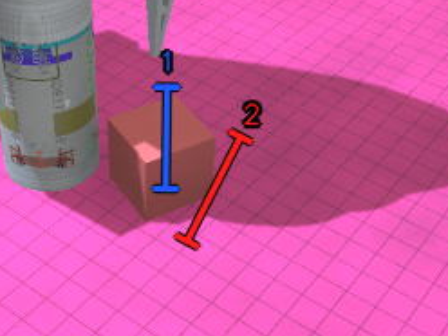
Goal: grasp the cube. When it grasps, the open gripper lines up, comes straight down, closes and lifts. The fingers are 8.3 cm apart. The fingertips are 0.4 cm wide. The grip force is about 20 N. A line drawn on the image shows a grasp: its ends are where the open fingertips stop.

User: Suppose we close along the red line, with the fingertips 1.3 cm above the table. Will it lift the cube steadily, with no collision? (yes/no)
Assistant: no
